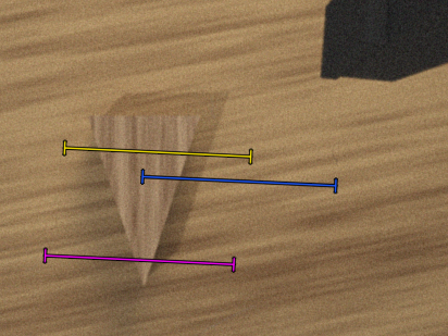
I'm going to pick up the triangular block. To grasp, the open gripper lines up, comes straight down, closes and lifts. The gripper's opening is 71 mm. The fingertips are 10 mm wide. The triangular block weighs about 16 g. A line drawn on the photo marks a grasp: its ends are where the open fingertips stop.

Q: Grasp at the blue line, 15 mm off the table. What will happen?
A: A finger hits the triangular block on the way in.
